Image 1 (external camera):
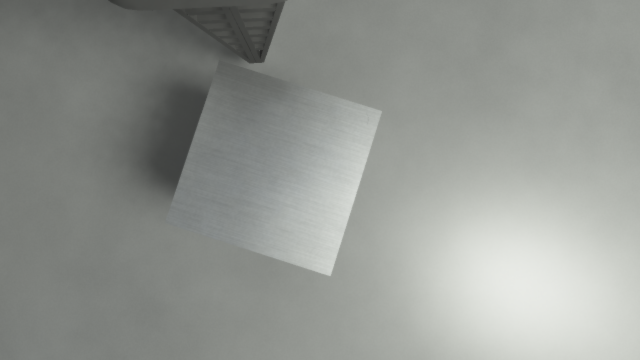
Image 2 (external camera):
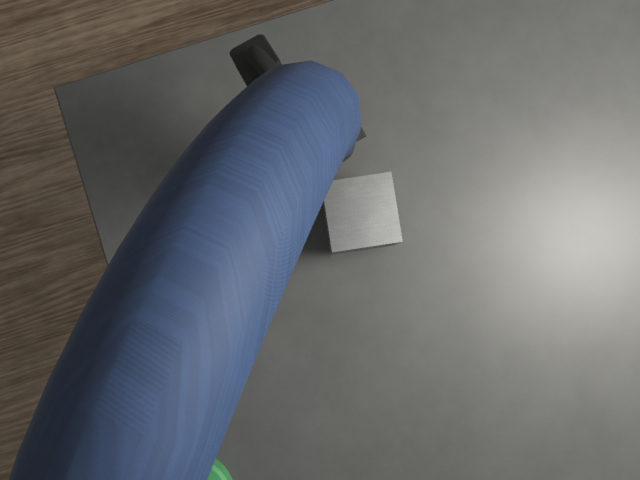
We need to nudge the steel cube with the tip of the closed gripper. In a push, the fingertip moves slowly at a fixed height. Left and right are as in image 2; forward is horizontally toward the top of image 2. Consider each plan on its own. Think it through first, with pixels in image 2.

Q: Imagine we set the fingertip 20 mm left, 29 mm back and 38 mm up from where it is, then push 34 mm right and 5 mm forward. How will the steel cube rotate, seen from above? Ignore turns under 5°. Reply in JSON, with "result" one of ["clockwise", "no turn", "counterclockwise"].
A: Center of mass: (359, 215)
Path: (295, 194) to (332, 188)
Looking along the push, its line passes 26 mm left of the center of mass.
Pushing on the left turns it clockwise.
Answer: {"result": "clockwise"}

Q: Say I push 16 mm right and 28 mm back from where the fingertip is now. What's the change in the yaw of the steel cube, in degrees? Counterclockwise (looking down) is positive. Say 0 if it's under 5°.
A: Center of mass: (359, 215)
Path: (317, 170) to (333, 199)
Looking along the push, its line passes 12 mm right of the center of mass.
Pushing on the right turns it counterclockwise.
Answer: 9

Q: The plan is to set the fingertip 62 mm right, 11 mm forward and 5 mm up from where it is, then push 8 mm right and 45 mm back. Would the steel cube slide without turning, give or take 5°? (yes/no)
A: Center of mass: (359, 215)
Path: (381, 158) to (389, 204)
Looking along the push, its line passes 31 mm left of the center of mass.
Pushing on the left turns it clockwise.
Answer: no

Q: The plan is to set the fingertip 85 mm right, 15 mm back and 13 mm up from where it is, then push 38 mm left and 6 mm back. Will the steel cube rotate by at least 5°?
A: Center of mass: (359, 215)
Path: (406, 183) to (366, 189)
Looking along the push, its line passes 24 mm right of the center of mass.
Pushing on the right turns it counterclockwise.
Answer: Yes

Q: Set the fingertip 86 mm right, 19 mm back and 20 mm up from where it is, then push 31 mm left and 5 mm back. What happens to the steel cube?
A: Center of mass: (359, 215)
Path: (408, 186) to (375, 191)
Looking along the push, its line passes 20 mm right of the center of mass.
Pushing on the right turns it counterclockwise.
Answer: It slides, and turns counterclockwise by about 20° (seen from above).

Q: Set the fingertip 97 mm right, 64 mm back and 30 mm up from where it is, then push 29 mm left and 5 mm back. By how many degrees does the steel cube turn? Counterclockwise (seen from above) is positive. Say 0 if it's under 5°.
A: Center of mass: (359, 215)
Path: (421, 233) to (389, 238)
Looking along the push, its line passes 27 mm left of the center of mass.
Pushing on the left turns it clockwise.
Answer: -15
